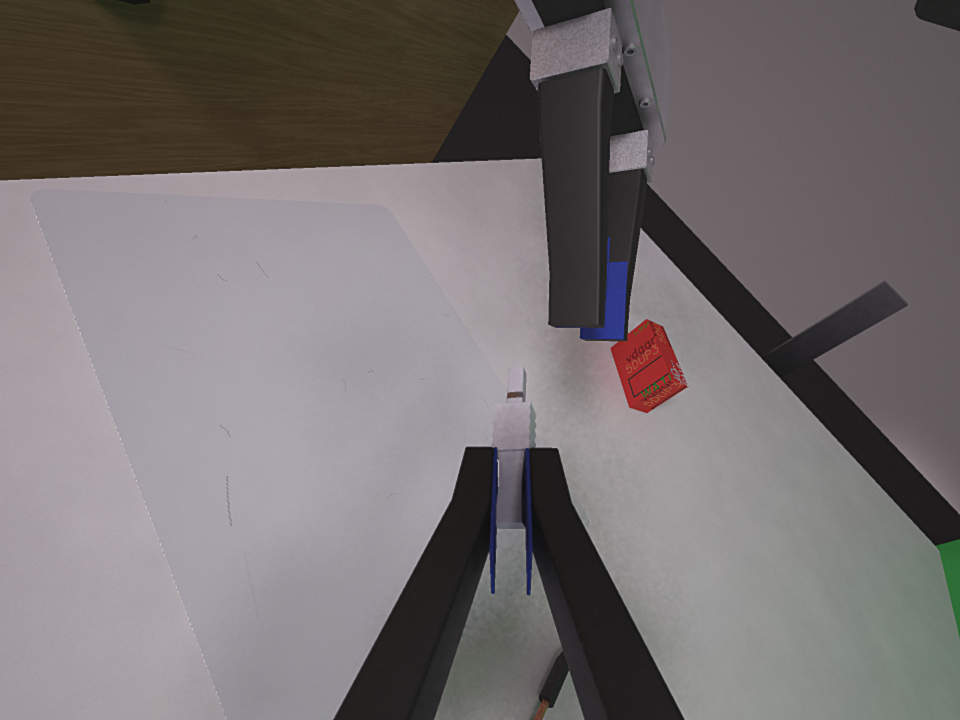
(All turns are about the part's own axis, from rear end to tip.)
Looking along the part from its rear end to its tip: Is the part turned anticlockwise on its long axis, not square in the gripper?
yes
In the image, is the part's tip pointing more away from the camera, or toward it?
away
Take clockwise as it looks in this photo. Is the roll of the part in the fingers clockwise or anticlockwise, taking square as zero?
anticlockwise
